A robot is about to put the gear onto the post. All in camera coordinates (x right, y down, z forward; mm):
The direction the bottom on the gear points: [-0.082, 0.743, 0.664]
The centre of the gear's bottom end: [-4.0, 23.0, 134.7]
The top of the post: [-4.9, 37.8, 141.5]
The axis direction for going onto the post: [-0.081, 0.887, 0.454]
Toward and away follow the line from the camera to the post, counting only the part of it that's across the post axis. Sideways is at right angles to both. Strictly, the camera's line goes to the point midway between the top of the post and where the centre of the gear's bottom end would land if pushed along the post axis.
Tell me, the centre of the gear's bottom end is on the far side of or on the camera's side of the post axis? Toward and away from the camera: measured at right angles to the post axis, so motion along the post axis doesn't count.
Far side

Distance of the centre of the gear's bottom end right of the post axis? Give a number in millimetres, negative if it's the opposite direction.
-1

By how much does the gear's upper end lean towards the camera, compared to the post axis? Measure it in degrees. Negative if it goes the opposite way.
15
